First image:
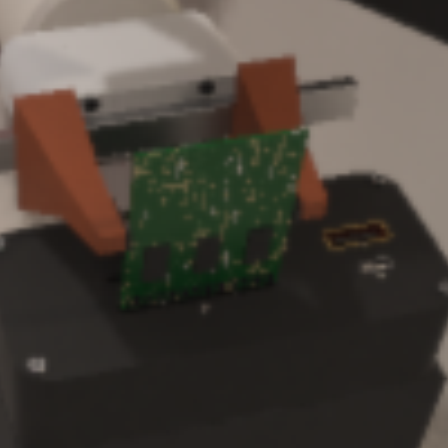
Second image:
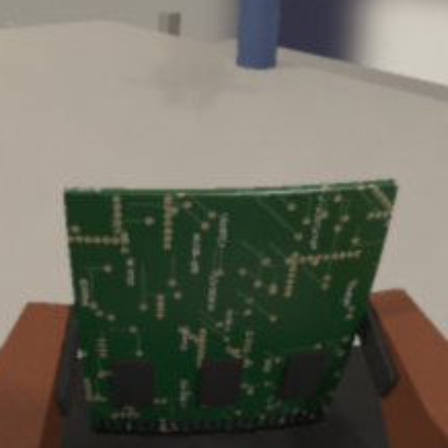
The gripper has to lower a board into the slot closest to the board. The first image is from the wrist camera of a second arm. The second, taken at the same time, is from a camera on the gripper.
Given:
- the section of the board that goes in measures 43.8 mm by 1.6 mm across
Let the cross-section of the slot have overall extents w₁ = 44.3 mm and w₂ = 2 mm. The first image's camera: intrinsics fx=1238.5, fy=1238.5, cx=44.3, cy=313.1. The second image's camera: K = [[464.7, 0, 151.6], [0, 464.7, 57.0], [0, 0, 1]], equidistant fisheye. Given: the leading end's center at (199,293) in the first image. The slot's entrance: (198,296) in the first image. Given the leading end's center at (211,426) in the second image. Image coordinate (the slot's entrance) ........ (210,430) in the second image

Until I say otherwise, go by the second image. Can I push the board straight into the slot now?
Yes. It's lined up and straight, so guide it straight in.
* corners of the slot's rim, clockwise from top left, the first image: (119,308), (274,280), (277,285), (121,313)
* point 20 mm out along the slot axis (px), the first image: (206,244)
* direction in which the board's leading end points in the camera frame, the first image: [-0.01, 0.67, 0.74]
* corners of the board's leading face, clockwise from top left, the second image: (94,421), (321,411), (323,417), (93,428)
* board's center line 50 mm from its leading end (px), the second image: (238,209)
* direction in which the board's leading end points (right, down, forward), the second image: [0.00, 0.98, 0.21]
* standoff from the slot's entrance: 1.5 mm
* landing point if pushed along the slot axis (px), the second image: (210,430)
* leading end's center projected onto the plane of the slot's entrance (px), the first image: (198,296)

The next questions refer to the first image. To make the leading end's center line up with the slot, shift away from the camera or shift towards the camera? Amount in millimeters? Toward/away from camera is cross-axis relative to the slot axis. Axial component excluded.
0.0 mm
